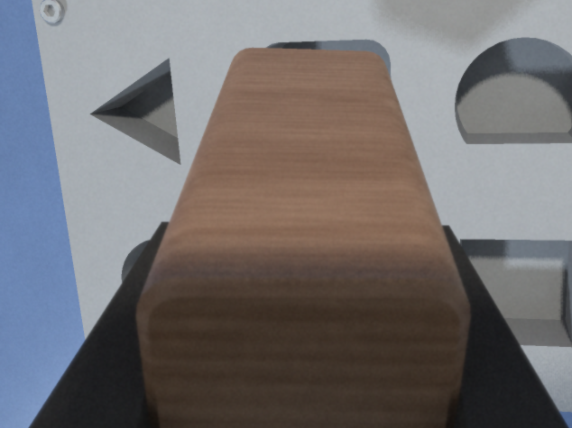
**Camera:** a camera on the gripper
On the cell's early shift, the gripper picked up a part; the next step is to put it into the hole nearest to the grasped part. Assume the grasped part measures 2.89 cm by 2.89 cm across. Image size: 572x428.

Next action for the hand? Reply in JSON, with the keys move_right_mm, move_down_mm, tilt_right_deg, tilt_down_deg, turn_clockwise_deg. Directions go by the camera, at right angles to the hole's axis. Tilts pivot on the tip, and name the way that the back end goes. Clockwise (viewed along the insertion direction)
{"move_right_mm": -3.7, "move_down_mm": 1.5, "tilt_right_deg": -13, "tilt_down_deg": -12, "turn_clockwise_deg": -5}
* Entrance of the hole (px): (325, 109)
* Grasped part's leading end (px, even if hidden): (308, 122)
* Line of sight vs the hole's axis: 14°
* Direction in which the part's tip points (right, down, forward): [-0.06, -0.47, 0.88]
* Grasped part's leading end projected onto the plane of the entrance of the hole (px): (340, 103)
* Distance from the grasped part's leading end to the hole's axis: 4.0 mm
